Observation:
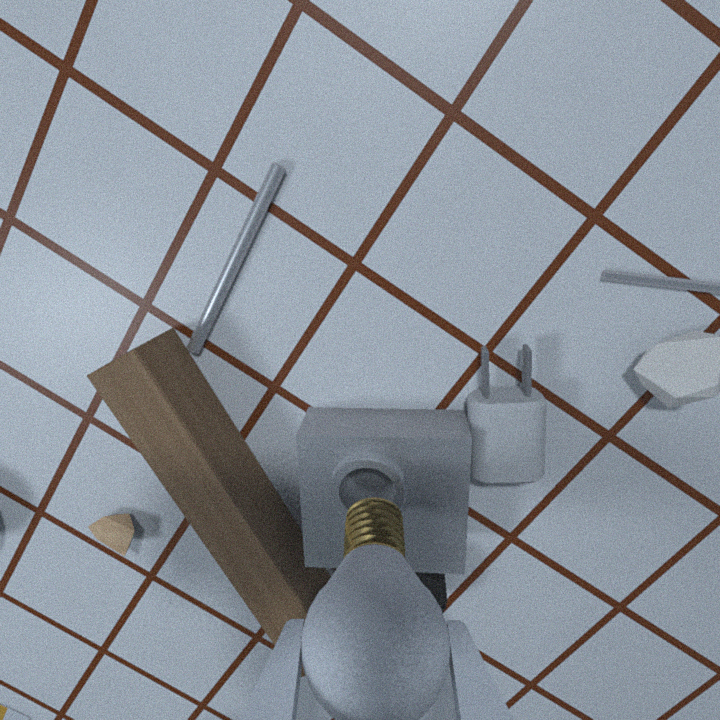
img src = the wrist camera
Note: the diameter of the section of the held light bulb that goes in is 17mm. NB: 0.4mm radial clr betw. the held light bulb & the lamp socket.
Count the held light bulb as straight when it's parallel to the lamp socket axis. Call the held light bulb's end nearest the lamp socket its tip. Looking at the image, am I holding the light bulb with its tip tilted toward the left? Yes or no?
Yes
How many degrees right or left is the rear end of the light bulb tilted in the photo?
5° right.
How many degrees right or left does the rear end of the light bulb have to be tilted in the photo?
5° left.
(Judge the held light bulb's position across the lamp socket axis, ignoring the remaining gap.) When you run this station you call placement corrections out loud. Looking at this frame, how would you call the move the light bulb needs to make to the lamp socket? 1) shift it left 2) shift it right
1
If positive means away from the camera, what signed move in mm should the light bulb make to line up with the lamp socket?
-1.1 mm
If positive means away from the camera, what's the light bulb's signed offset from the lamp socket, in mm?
+1.1 mm
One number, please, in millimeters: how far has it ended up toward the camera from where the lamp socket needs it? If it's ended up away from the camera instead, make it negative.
-1.1 mm
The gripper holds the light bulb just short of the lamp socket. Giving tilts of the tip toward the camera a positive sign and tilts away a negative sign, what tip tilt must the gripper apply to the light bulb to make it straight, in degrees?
-11°
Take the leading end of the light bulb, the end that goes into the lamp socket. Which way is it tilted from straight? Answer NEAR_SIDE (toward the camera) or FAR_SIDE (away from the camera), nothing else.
NEAR_SIDE
